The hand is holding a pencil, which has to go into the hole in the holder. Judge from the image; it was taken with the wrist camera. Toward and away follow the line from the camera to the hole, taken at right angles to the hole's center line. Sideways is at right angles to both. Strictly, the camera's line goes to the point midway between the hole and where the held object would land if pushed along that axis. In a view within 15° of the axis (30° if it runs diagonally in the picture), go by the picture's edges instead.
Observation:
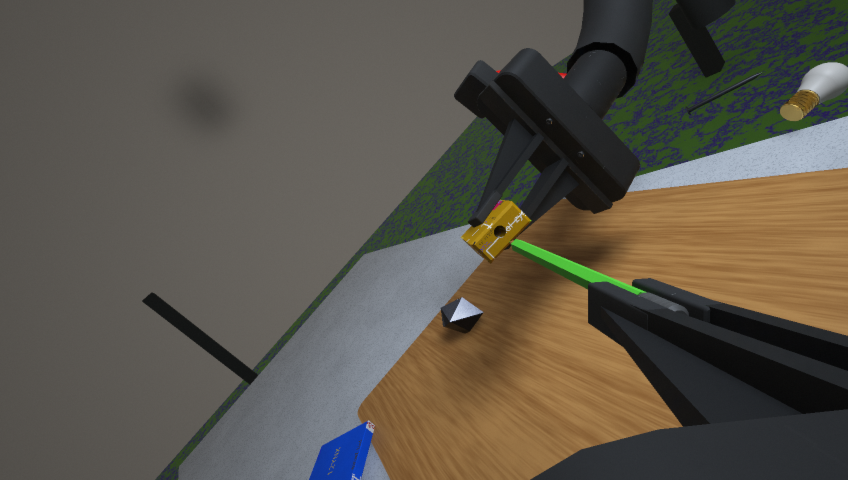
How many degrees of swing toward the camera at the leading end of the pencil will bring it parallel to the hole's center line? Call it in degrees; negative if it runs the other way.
0

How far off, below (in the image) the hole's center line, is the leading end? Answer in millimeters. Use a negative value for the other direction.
3
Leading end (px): (510, 241)
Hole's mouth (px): (499, 231)
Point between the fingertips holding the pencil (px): (619, 300)
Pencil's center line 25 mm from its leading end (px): (524, 248)
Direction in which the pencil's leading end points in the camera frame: [-0.09, -0.13, 0.99]
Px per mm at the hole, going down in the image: 1.6
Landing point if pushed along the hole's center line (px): (497, 236)
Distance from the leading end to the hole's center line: 3 mm
